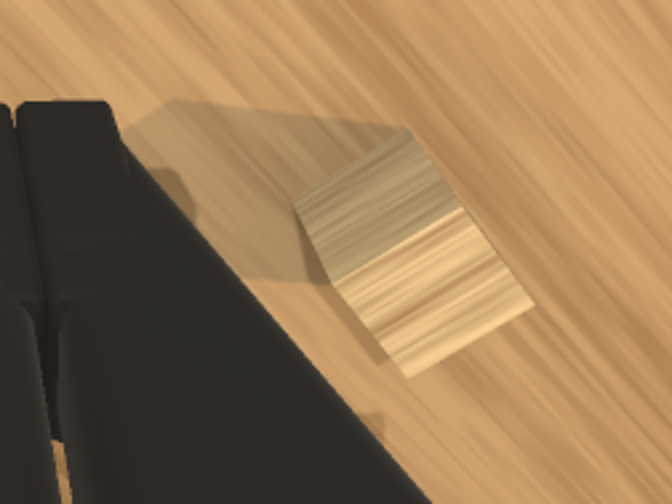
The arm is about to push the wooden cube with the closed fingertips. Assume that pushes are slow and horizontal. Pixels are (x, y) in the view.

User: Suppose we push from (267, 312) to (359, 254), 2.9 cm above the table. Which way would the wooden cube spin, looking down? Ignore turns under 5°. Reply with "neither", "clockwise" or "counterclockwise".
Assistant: clockwise
